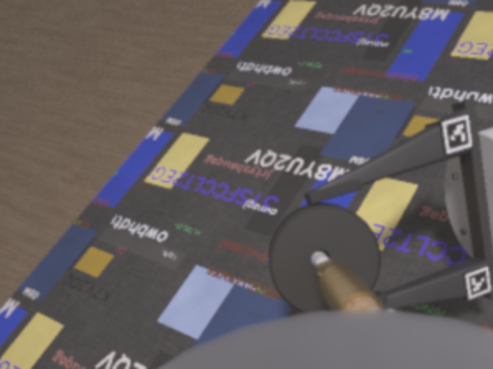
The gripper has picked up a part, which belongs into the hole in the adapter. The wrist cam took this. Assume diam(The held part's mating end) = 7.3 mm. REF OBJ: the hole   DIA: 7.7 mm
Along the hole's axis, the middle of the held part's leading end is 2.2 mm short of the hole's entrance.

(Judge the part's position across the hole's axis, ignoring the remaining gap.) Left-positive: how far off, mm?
1.9 mm

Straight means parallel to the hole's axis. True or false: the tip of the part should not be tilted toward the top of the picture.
True

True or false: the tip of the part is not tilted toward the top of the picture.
False

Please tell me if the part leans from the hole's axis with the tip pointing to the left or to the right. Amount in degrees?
Left, 5°

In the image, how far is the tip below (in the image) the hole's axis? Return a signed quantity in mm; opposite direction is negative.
0.0

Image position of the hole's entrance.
(322, 257)

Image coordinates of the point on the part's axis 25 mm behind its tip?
(330, 274)

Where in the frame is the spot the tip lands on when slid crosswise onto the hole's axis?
(322, 258)

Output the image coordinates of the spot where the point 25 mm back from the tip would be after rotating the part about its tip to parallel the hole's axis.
(326, 270)
